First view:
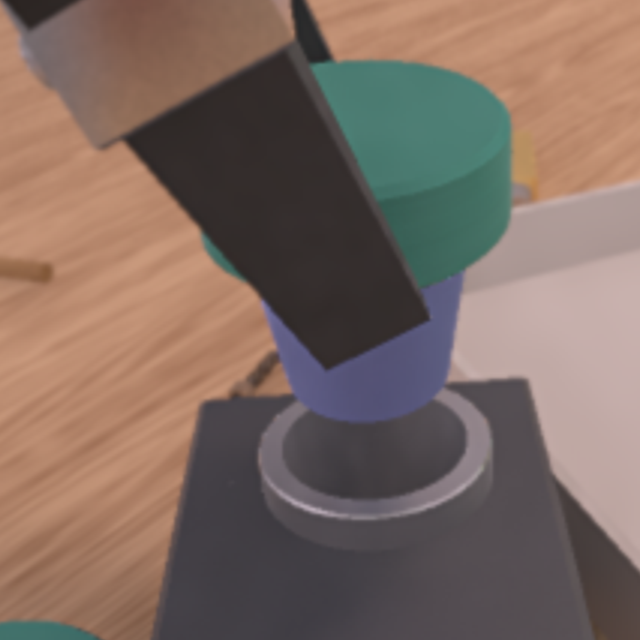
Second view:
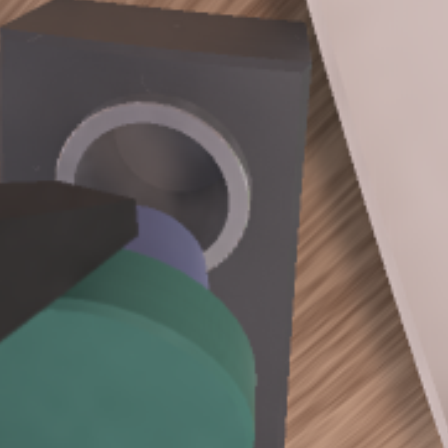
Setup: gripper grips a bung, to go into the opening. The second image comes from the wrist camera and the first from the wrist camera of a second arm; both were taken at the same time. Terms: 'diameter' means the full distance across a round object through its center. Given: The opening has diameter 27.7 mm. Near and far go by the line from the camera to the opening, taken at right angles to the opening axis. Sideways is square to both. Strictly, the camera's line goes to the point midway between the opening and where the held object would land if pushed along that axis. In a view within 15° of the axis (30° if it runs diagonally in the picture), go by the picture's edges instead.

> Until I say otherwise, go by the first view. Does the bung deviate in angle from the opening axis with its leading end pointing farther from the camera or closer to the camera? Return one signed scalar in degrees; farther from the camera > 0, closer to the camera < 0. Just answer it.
6
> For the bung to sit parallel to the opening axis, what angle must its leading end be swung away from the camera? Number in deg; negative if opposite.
-6
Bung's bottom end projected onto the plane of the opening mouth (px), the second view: (151, 223)
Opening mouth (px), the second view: (150, 197)
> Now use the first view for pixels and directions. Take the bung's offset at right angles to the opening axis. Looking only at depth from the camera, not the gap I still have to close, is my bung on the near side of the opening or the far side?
It's on the near side.
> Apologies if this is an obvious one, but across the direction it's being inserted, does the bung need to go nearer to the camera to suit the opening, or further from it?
further
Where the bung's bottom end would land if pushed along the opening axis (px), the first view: (377, 461)
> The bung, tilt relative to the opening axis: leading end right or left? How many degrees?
0 deg
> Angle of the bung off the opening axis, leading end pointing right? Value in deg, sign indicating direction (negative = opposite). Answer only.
0
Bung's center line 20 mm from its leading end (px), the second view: (115, 341)
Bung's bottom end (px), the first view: (368, 368)
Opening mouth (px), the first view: (374, 440)
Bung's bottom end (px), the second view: (136, 264)
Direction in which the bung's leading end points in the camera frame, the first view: [0.05, 0.83, 0.56]
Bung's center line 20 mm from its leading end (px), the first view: (357, 242)
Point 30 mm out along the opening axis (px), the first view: (357, 259)
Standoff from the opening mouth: 15.9 mm
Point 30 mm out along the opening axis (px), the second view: (118, 277)
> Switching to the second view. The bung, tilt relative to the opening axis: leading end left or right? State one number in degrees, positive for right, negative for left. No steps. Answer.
-2
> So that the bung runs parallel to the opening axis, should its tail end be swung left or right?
Left
